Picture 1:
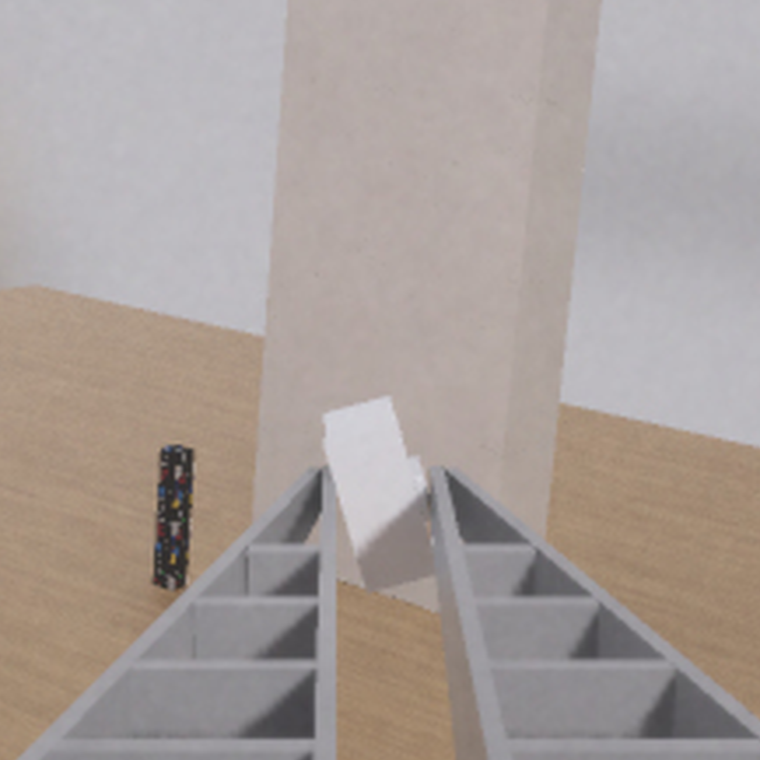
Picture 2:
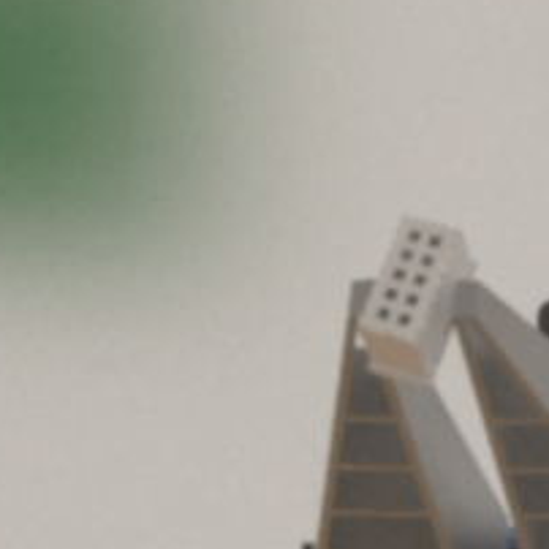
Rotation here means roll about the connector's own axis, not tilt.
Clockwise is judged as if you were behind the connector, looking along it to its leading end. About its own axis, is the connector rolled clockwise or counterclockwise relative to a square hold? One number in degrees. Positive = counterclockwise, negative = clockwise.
15
